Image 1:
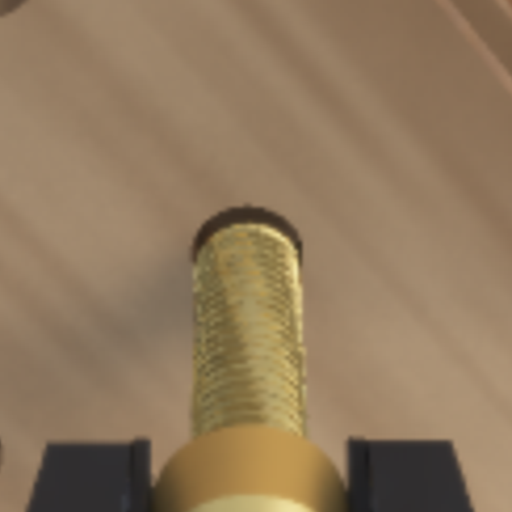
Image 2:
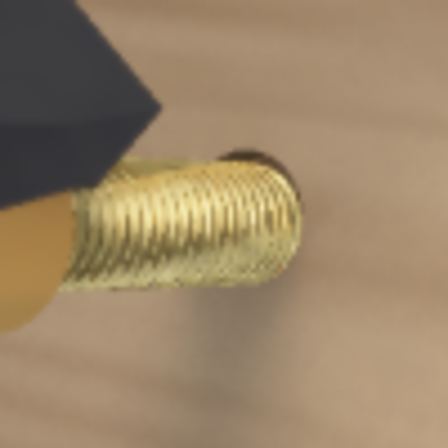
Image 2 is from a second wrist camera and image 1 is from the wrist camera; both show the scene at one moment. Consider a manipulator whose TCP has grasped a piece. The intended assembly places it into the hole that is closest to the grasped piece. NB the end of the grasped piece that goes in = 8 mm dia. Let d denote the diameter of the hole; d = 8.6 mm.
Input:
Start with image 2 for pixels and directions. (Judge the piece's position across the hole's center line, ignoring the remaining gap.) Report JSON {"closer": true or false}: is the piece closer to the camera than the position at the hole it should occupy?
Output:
{"closer": true}
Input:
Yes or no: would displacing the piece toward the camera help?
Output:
No
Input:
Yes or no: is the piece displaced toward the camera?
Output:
Yes
